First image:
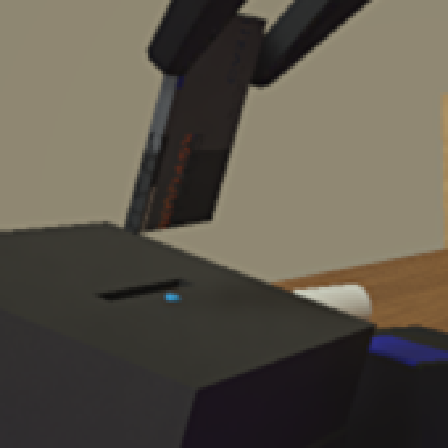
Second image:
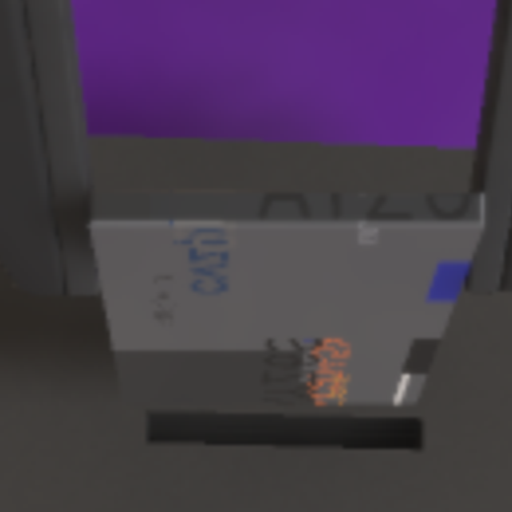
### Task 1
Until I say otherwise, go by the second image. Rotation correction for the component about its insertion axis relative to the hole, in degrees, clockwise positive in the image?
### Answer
+2

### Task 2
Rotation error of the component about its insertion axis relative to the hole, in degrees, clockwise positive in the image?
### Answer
-2

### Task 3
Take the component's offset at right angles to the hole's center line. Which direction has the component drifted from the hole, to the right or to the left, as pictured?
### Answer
It has drifted to the left.

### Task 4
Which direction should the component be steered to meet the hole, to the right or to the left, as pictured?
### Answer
It should be steered to the right.
